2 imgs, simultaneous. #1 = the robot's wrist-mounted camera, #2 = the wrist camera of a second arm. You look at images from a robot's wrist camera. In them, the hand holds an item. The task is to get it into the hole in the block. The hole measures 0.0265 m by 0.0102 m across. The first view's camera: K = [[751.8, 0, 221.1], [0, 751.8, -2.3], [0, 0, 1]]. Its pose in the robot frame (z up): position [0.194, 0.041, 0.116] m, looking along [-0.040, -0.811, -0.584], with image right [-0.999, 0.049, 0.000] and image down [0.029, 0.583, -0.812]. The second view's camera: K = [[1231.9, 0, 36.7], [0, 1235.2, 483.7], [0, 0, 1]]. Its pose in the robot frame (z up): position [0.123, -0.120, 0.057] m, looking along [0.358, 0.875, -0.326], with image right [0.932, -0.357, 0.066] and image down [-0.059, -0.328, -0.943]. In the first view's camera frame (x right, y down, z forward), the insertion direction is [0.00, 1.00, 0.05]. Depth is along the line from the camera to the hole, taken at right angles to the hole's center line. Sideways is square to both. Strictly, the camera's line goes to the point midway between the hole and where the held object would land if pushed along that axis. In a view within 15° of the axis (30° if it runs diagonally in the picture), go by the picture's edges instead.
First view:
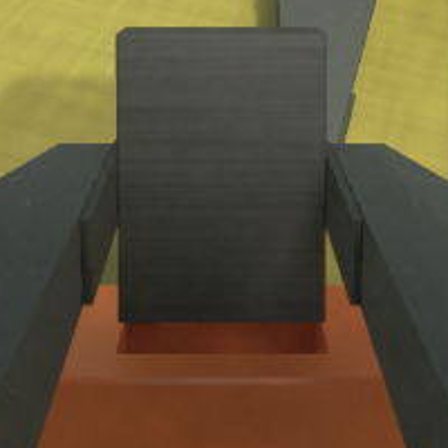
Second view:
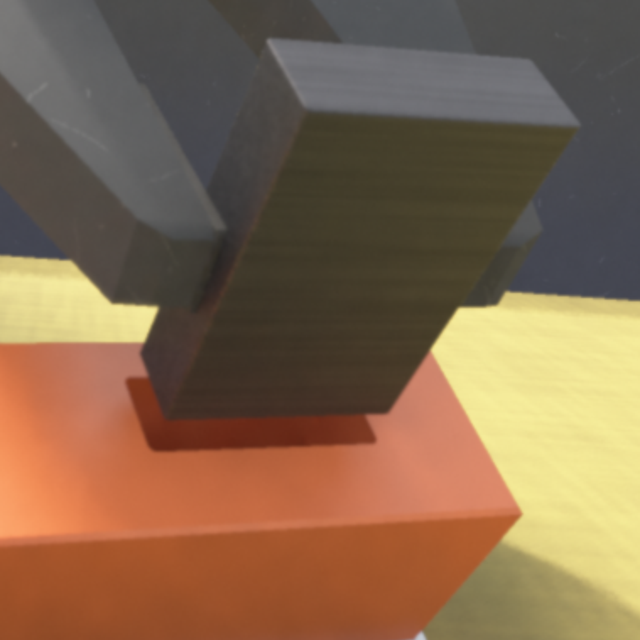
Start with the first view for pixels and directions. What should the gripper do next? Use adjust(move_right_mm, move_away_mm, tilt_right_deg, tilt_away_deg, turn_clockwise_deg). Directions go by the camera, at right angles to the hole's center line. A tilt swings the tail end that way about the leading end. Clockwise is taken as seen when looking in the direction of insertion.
adjust(0.1, 0.3, 0, 0, 0)
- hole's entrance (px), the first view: (222, 333)
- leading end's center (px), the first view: (221, 305)
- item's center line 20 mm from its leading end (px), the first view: (221, 153)
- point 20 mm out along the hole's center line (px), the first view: (222, 182)
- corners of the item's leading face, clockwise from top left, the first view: (126, 290), (316, 289), (325, 323), (117, 323)
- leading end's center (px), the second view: (265, 383)
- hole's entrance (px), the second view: (252, 410)
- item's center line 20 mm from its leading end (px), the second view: (346, 233)
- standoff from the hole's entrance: 3.8 mm
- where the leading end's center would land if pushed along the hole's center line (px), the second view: (252, 408)
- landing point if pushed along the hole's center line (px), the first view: (221, 334)
